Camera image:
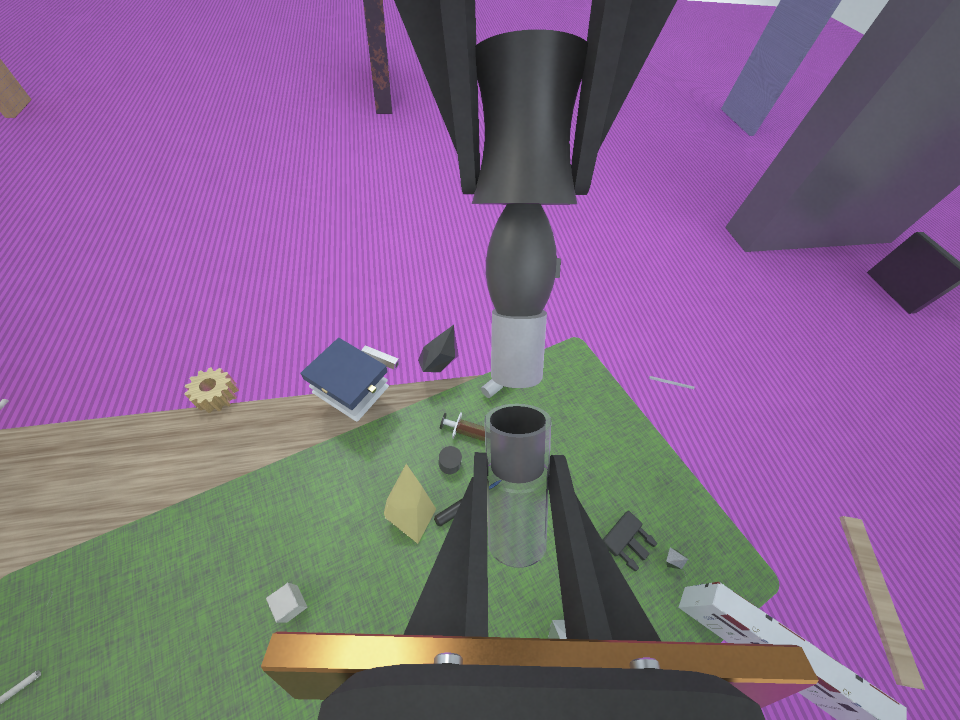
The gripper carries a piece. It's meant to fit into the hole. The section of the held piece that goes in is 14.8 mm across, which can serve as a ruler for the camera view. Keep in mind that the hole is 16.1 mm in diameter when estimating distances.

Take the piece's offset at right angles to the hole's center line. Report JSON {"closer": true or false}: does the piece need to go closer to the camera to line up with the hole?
{"closer": true}

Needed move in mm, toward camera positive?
3.1 mm

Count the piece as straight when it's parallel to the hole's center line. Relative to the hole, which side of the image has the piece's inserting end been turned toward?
Left

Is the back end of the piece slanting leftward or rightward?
It slants rightward.
